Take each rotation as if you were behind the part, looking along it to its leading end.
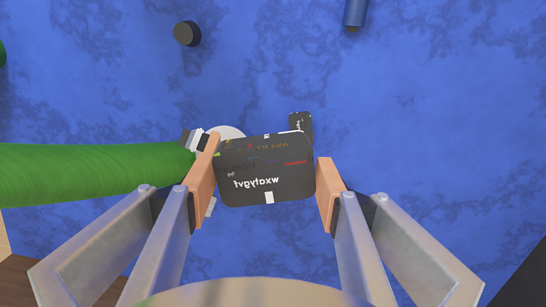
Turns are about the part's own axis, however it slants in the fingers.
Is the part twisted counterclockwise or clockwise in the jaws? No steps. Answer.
counterclockwise
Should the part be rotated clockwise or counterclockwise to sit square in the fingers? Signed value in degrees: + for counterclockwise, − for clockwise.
-11
